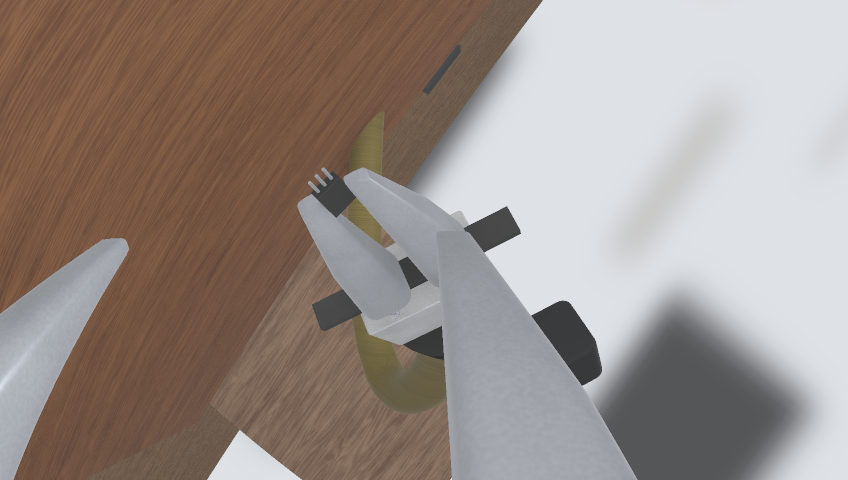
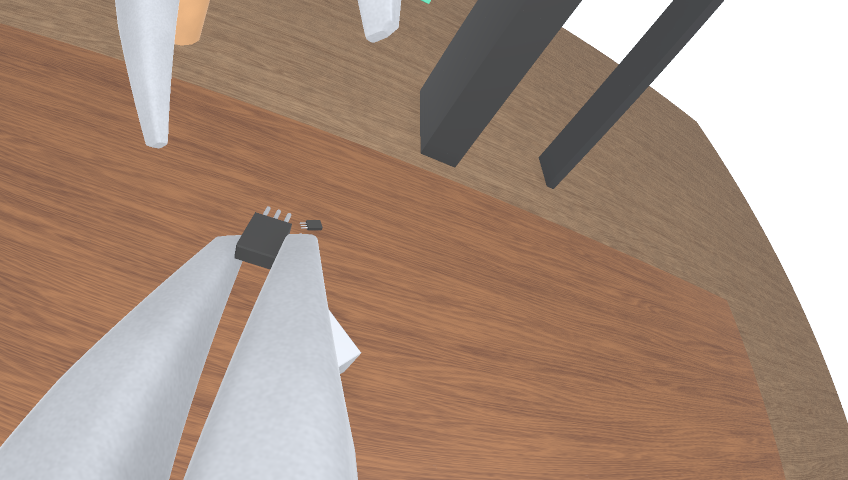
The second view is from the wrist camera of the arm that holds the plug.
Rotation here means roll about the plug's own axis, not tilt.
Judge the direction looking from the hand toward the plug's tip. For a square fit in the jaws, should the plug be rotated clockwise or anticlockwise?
anticlockwise

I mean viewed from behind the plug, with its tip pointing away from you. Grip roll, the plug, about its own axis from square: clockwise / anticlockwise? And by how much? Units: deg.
21° clockwise

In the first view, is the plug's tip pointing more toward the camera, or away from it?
toward
